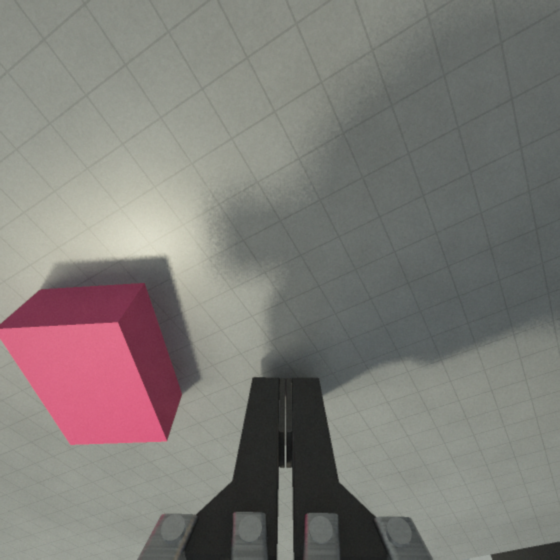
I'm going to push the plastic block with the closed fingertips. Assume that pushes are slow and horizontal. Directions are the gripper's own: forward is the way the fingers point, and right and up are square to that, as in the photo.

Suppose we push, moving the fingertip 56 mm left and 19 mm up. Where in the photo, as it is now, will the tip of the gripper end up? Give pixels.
(92, 351)

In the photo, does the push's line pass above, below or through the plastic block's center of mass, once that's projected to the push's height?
Through it

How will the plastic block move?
It slides along with almost no turn.

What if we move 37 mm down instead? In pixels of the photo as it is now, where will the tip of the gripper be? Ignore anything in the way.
(285, 463)
